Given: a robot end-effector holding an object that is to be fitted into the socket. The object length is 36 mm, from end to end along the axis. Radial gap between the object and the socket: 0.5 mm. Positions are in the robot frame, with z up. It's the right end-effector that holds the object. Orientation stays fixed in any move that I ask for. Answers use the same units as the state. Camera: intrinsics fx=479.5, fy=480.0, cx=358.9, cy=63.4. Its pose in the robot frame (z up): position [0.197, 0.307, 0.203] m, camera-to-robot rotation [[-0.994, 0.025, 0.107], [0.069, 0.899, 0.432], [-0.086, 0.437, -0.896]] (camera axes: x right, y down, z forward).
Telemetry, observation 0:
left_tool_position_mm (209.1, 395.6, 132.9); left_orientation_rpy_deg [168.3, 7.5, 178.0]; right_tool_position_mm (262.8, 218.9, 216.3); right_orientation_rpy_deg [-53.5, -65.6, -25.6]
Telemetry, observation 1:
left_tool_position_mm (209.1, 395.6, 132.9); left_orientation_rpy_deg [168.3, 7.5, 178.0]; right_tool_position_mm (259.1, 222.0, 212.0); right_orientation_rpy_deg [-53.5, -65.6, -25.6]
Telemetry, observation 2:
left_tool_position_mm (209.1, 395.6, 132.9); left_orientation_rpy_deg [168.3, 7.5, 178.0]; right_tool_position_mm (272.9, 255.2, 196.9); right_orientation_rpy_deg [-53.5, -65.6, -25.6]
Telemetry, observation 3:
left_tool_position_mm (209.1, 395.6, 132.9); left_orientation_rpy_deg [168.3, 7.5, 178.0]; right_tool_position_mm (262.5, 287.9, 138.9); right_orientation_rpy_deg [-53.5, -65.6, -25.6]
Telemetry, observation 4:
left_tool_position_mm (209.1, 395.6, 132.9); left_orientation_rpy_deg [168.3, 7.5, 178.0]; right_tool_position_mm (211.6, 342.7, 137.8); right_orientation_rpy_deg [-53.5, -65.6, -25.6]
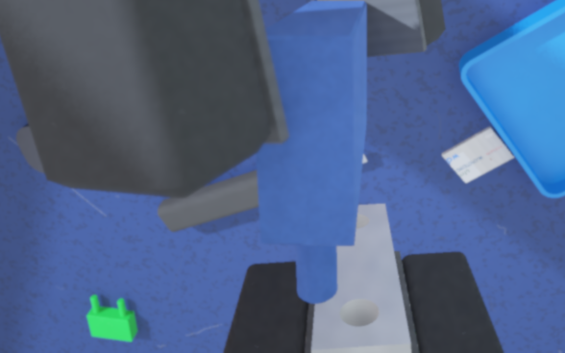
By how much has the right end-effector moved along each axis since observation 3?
(-50.9, 54.8, -1.1)
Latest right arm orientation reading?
[-53.5, -65.6, -25.6]
